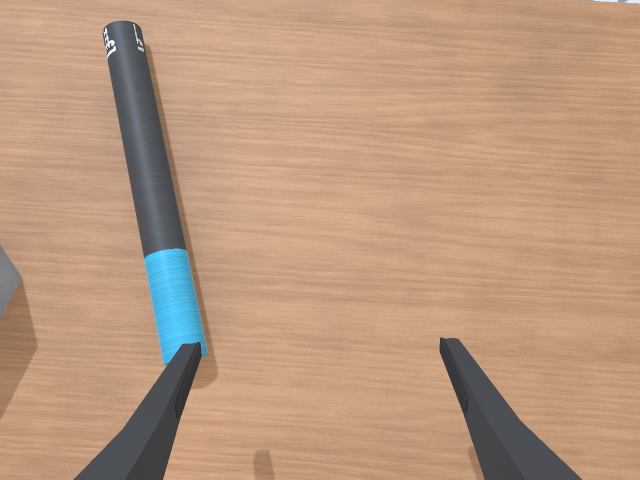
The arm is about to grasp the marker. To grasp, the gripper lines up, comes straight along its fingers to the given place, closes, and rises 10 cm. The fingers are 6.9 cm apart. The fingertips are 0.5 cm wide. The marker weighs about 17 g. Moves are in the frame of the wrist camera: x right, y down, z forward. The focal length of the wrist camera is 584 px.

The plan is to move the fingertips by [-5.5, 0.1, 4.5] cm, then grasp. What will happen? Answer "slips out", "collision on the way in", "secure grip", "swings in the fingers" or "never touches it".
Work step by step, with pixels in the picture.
Open fingertips: [75, 329] and [263, 326]
Their height above the table: 0.9 cm
Way in: clear.
The fingers overlap it by 1.1 cm from their tips.
Width at the pads: 1.6 cm
Once gripped, the pads press on it about 15° from head-on.
Weight: about 17 g
Center of mass: [152, 184]
The pads can hold that.
Answer: secure grip

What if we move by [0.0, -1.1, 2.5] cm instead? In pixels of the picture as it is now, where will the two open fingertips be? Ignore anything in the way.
[216, 300] and [424, 296]

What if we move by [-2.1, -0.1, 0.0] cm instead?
[127, 344] and [365, 339]

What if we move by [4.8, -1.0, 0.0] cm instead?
[366, 315] and [604, 310]
